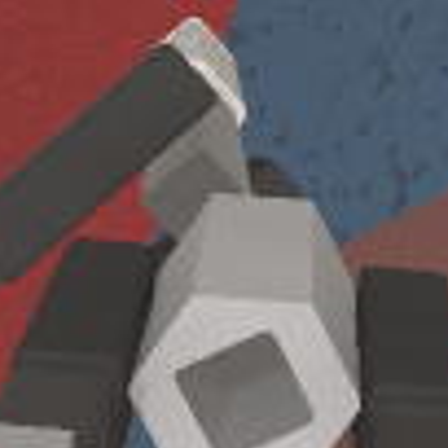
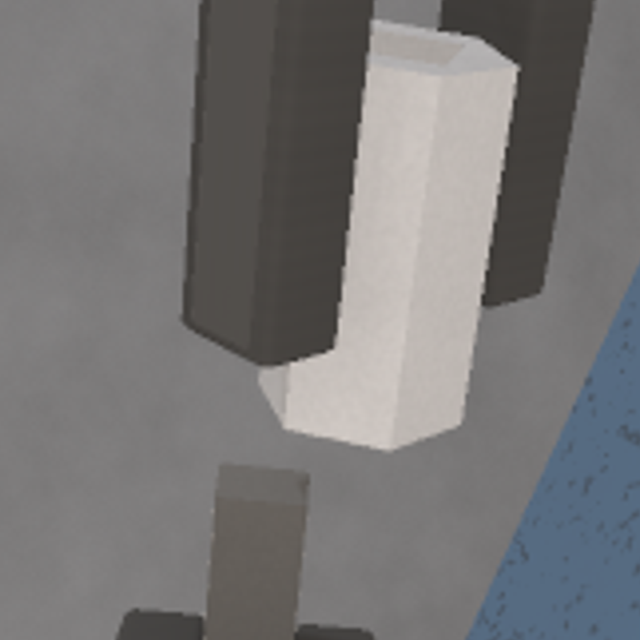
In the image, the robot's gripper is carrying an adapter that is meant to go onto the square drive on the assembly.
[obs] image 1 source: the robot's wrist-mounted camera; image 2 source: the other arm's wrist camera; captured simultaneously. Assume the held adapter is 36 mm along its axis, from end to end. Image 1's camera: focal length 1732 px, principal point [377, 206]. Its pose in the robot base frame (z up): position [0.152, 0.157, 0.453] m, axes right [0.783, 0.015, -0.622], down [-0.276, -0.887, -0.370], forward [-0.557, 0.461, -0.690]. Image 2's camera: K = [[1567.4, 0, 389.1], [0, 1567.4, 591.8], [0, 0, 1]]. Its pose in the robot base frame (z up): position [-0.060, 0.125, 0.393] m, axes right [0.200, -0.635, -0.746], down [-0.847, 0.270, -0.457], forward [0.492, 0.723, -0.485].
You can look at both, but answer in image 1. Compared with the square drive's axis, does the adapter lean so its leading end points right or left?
right
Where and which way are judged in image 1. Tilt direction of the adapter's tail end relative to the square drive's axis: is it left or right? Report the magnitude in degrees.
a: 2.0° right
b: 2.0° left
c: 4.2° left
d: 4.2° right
c
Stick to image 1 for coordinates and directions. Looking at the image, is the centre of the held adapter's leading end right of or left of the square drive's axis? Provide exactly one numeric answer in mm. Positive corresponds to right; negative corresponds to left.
6.2
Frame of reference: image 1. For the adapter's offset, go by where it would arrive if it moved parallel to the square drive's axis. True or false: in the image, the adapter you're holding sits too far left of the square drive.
False
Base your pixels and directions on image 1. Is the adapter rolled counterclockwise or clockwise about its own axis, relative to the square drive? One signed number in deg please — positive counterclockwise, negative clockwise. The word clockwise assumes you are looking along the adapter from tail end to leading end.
-14.3
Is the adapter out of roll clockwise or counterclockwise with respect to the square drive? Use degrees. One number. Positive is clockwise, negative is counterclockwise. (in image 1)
14.3
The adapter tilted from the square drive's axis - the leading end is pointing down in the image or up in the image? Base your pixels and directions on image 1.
up
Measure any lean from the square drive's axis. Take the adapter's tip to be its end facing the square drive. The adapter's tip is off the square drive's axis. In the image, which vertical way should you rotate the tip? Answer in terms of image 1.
Down
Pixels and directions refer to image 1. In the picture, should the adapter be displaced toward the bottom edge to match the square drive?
No
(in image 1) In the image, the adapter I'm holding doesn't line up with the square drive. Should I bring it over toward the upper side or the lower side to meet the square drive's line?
upper
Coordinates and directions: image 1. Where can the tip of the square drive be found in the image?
[198, 203]
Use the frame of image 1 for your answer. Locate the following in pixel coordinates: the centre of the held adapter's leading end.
[257, 277]
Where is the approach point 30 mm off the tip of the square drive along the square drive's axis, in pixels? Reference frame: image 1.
[201, 266]
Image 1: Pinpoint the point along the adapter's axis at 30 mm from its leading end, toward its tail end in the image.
[247, 374]
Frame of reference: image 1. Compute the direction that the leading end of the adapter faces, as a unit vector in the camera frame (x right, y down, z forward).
[-0.04, -0.26, 0.96]
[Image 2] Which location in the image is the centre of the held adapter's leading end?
[358, 406]
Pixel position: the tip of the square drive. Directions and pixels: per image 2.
[263, 483]
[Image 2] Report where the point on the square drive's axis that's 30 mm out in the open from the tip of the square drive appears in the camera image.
[289, 192]
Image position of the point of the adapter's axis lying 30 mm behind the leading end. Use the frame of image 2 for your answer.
[395, 108]
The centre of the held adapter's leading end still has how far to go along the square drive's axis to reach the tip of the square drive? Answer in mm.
9.2 mm
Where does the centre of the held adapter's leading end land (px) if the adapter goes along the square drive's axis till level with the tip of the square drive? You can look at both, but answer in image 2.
[349, 489]
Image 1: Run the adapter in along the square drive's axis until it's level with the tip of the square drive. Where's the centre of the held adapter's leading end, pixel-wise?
[253, 257]
